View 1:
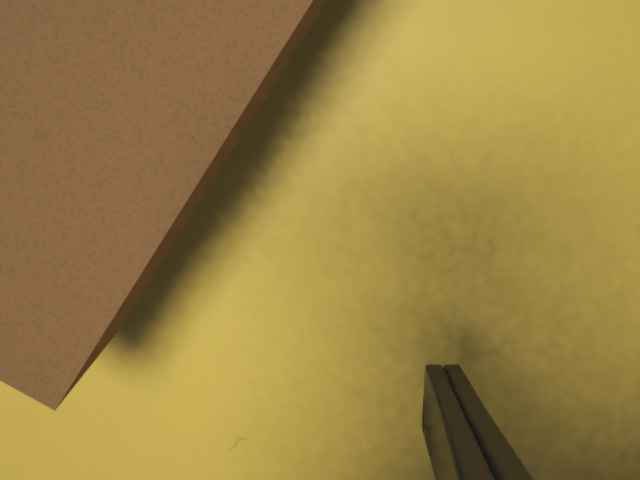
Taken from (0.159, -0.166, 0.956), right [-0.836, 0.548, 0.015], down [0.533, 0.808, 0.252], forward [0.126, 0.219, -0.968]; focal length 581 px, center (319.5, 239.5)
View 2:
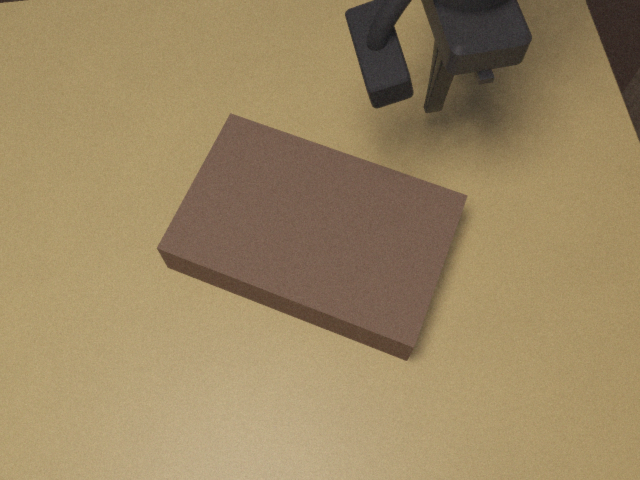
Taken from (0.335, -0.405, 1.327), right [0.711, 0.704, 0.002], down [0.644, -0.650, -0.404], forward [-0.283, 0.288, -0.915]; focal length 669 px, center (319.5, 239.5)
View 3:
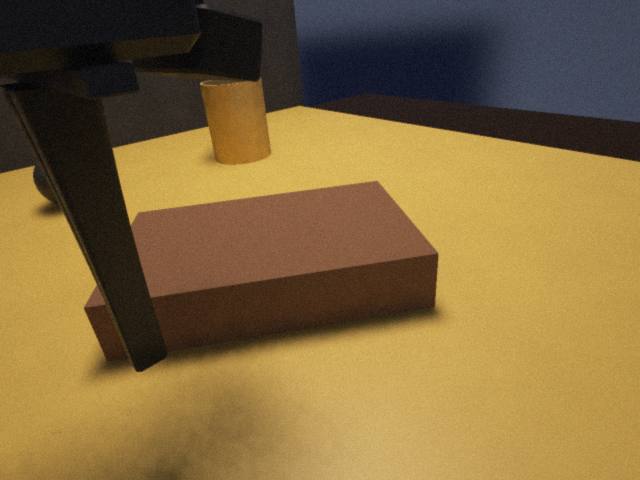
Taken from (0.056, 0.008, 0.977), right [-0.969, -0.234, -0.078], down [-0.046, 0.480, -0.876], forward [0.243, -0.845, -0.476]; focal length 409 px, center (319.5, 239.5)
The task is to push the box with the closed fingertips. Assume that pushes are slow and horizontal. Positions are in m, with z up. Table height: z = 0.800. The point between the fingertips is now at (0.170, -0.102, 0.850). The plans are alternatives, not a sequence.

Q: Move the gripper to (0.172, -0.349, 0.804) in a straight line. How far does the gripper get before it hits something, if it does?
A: About 0.063 m

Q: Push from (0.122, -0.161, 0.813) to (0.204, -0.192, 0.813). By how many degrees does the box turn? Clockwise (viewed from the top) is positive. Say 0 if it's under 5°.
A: 19

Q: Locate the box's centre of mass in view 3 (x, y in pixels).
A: (268, 253)

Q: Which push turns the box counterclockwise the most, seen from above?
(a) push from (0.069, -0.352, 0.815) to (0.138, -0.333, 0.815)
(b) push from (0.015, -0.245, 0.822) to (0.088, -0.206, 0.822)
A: (a)

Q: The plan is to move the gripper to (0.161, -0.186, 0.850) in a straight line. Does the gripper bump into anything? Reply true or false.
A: false

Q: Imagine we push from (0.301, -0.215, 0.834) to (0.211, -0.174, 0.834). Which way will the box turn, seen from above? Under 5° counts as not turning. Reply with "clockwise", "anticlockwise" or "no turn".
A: anticlockwise

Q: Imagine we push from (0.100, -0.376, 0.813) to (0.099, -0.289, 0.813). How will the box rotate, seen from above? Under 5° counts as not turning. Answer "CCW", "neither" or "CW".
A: CW

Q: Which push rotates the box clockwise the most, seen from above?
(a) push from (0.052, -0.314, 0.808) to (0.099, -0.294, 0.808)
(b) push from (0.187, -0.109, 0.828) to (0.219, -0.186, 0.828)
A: (b)

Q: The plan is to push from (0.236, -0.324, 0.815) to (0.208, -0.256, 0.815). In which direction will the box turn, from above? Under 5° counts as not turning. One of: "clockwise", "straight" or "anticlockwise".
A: anticlockwise

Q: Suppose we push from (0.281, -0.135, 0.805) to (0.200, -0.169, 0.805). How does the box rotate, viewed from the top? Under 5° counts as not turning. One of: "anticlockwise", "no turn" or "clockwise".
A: anticlockwise

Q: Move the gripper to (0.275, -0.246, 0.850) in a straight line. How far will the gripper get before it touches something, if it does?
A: All the way

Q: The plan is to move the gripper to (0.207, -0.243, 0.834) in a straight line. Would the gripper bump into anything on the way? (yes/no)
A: yes

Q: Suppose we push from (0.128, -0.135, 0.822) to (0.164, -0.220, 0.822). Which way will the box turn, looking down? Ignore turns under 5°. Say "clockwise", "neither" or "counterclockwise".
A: neither

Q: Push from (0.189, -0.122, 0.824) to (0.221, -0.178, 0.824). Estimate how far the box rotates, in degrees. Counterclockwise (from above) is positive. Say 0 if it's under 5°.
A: -12

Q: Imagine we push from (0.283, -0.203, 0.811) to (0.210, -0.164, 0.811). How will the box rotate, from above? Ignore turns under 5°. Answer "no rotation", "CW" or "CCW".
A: CCW

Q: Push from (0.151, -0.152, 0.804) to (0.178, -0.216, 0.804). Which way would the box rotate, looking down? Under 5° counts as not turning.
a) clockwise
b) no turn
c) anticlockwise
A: a
